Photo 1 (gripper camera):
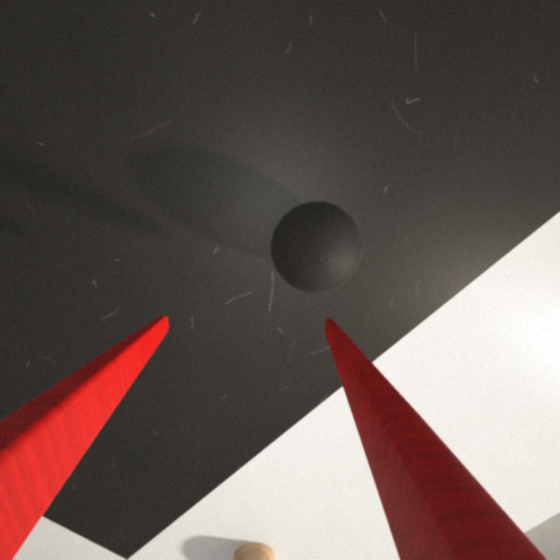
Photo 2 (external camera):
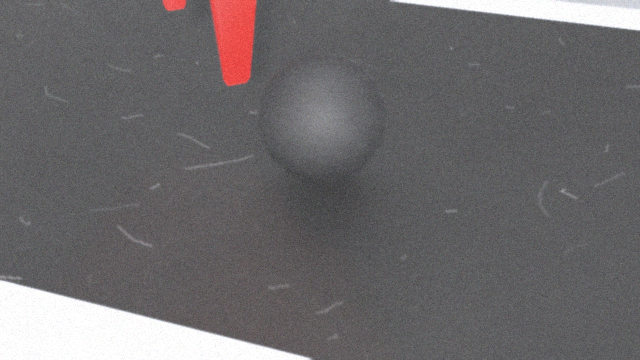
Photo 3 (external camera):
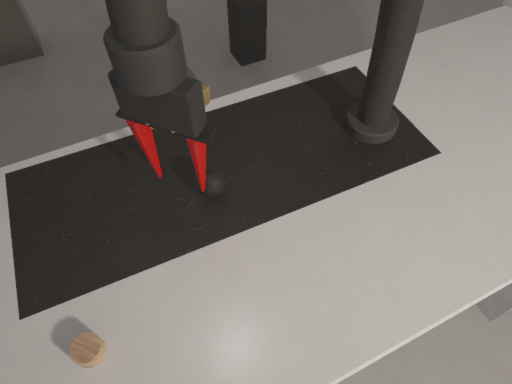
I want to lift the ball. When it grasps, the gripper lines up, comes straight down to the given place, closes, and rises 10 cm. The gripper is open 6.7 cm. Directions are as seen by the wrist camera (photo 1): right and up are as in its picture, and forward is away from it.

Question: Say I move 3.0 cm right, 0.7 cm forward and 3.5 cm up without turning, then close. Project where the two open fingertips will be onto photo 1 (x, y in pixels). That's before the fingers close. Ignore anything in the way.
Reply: (241, 242) and (388, 245)

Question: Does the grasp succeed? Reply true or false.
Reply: true

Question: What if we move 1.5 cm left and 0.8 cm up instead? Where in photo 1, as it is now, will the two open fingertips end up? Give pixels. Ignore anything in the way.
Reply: (131, 304) and (289, 306)
